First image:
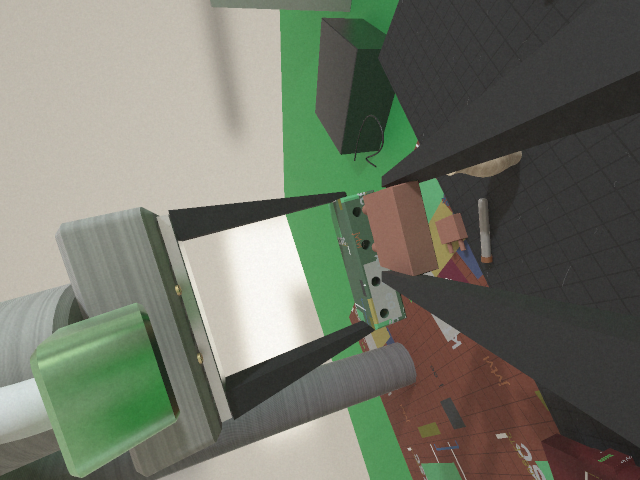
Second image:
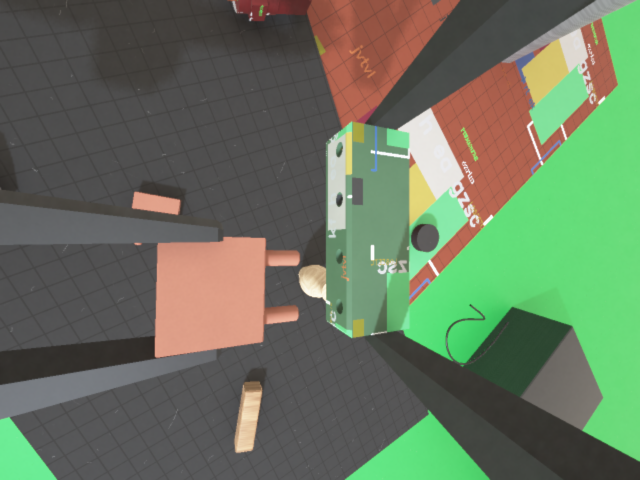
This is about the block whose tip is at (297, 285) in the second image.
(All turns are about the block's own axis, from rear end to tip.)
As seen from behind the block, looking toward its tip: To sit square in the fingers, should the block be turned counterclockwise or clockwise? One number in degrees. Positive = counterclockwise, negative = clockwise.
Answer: -16

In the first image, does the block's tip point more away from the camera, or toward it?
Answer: away

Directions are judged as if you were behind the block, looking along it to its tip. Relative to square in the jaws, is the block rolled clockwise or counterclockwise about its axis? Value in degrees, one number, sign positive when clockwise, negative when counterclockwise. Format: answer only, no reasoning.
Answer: -16
